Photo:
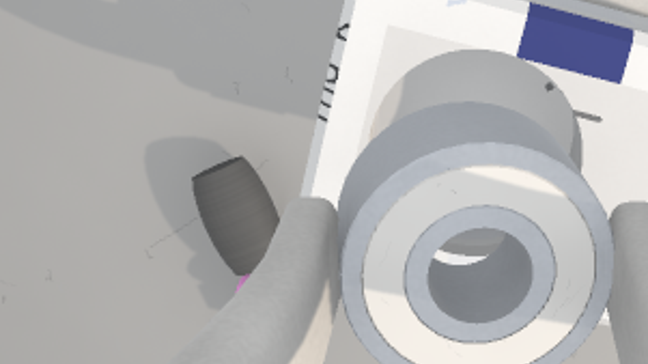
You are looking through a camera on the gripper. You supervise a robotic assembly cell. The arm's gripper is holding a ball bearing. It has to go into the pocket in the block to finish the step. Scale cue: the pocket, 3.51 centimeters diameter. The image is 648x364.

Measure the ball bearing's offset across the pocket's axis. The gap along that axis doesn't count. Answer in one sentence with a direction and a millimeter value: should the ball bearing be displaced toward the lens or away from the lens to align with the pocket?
It should be displaced 2.3 mm toward the lens.
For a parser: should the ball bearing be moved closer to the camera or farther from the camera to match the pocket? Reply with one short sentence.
It should be moved closer to the camera.
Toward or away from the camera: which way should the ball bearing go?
Toward the camera
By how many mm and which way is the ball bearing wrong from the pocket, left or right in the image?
1.7 mm left
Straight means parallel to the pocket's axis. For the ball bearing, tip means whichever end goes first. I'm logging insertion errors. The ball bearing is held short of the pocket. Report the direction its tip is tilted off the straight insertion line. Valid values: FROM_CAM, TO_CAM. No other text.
TO_CAM
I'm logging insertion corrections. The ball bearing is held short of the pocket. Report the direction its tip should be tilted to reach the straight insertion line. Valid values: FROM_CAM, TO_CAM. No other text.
FROM_CAM
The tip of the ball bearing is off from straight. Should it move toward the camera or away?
away
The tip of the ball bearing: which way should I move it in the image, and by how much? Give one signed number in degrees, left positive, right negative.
-9°
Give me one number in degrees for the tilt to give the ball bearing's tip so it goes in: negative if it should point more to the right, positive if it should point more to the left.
-9°
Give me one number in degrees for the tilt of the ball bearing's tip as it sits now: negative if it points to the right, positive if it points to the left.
+9°
